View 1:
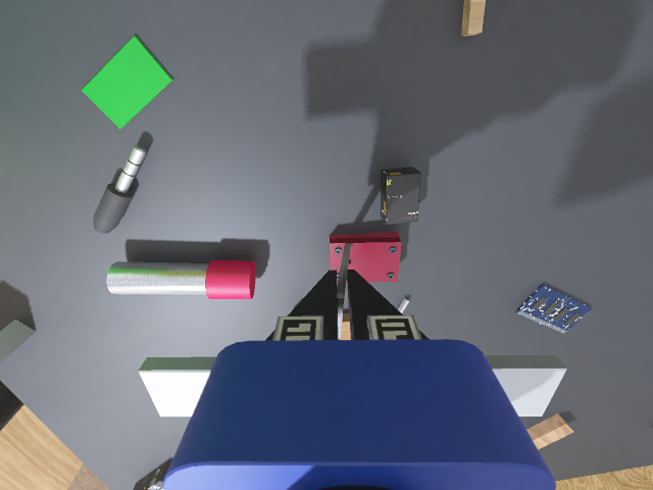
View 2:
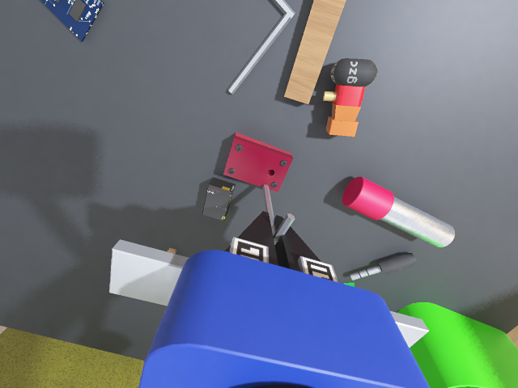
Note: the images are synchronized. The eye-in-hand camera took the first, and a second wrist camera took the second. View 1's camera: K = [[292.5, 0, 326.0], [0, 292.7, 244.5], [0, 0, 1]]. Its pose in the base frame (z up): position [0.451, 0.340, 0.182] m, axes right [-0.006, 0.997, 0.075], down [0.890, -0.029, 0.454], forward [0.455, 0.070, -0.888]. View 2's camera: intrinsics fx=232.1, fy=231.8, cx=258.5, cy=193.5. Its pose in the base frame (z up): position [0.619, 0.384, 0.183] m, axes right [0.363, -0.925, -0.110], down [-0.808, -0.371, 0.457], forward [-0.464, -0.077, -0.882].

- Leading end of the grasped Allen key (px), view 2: (265, 186)
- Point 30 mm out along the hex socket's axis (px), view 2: (272, 191)
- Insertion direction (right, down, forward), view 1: [0.02, -0.46, 0.89]
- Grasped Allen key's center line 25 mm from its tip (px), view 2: (268, 205)
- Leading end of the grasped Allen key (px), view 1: (347, 247)
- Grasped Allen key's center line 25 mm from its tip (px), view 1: (344, 264)

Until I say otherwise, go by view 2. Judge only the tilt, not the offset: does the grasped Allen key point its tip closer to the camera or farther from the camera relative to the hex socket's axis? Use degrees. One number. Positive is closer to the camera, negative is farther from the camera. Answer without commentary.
6

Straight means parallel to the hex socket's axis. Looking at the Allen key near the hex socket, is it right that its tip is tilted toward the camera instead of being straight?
Yes
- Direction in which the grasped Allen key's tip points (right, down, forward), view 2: [-0.06, -0.57, 0.82]

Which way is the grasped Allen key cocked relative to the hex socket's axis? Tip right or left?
Left
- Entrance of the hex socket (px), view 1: (346, 261)
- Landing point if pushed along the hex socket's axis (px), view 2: (265, 185)

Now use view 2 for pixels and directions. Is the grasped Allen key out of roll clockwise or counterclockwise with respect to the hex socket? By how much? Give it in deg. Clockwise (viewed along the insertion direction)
Unclear from this view: probably between 31 degrees clockwise and 7 degrees counterclockwise. I'd look again from closer, or from another side.
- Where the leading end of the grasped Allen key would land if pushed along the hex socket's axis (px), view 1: (347, 245)

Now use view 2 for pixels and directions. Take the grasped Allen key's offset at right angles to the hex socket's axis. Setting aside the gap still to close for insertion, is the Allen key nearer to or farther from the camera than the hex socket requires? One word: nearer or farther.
farther

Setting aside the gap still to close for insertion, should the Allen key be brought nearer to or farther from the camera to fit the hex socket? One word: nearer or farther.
nearer
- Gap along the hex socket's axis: 1.7 mm
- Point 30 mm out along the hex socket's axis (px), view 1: (349, 287)
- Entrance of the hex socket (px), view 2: (271, 173)

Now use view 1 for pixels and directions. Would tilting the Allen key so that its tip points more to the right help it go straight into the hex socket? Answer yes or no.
no

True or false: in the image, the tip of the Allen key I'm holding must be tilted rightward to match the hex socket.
False

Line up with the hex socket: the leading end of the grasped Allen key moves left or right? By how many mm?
1.3 mm left

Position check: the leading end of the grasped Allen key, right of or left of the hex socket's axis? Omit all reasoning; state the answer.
Right
